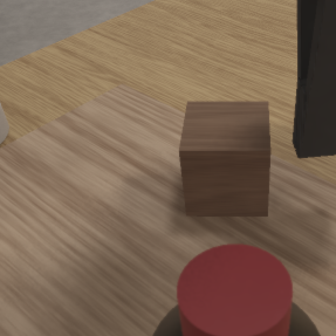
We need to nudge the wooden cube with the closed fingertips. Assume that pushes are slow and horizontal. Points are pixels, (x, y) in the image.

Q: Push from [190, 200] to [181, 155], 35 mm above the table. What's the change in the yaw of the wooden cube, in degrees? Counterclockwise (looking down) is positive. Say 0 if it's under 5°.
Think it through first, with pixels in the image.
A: In the image, it goes mostly up.
The center of mass is at [227, 158]. Projected to the push's height, it's at [226, 144].
The push's line passes left of the center of mass.
Pushing up, left of the center of mass, turns it clockwise.
Answer: -30
